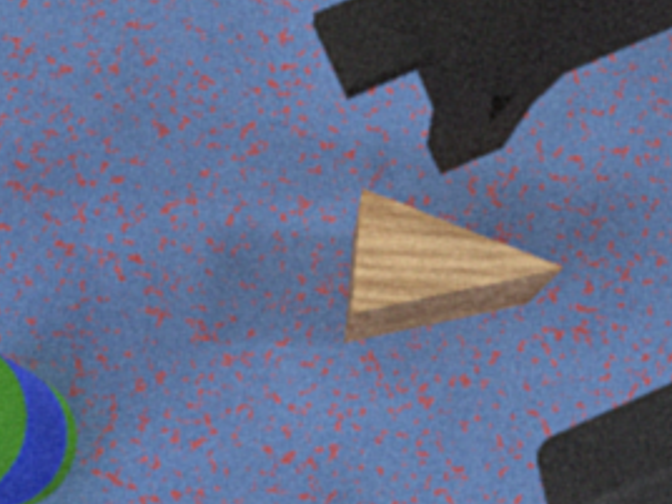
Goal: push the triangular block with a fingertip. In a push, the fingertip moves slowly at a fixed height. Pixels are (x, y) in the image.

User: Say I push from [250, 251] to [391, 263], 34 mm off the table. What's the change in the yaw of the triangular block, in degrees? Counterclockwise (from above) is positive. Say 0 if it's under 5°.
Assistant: 0
